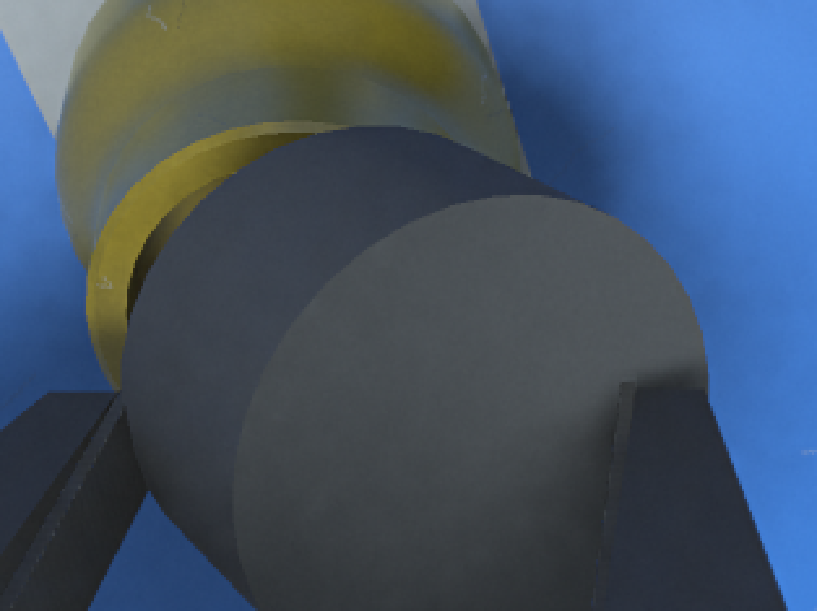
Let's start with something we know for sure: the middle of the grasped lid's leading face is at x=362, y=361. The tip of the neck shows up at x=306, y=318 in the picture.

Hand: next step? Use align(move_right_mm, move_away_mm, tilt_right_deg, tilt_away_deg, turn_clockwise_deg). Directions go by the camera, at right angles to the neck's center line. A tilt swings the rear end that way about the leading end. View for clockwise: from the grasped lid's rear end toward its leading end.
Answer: align(-5.5, 3.1, -23, 6, 0)
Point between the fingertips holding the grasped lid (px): x=387, y=424
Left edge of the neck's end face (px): x=97, y=331
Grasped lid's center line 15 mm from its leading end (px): x=429, y=409
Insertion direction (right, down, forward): [-0.27, -0.53, 0.81]
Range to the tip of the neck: 20.0 cm
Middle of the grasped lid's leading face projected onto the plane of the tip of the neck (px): x=354, y=290
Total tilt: 24 degrees
